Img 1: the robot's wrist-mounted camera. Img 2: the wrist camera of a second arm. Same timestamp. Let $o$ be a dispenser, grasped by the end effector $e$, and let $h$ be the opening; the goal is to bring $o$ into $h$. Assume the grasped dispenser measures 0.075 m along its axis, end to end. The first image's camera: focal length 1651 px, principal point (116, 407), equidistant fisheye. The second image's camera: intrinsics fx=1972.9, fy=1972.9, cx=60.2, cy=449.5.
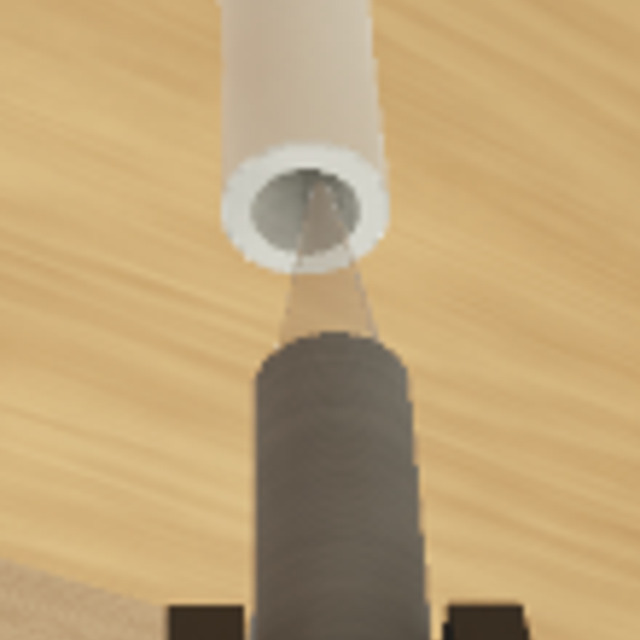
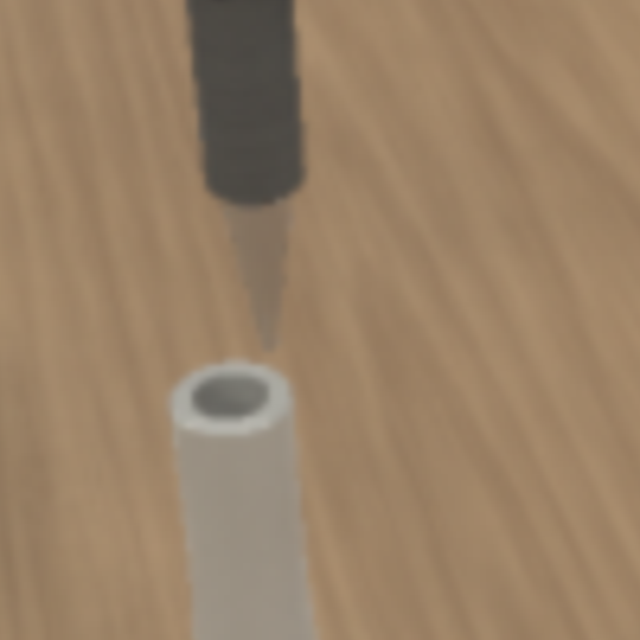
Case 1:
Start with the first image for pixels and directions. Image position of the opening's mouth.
(305, 212)

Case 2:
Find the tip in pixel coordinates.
(321, 190)

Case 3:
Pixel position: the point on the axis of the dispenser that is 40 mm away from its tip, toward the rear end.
(338, 562)

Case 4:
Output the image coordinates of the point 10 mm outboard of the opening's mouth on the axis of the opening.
(308, 287)

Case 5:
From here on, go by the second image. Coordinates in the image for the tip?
(269, 348)

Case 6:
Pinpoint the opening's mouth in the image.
(230, 396)

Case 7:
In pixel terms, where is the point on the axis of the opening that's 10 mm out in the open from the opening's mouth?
(223, 328)

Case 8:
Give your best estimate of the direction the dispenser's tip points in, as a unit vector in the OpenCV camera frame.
[0.13, 0.79, 0.60]

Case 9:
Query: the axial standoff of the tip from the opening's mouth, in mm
4.4 mm

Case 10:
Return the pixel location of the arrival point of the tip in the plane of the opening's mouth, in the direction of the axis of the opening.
(271, 377)

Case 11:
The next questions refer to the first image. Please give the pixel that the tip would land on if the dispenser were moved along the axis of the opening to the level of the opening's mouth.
(319, 158)

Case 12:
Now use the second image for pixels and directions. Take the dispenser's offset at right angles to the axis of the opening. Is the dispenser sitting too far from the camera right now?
Yes

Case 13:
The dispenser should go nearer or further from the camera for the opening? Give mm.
Nearer, 3.0 mm.

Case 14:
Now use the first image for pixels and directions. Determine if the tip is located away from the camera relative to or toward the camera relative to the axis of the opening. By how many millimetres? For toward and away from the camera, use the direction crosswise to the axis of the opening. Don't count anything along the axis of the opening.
toward, 5.9 mm

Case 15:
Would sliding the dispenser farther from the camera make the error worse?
No
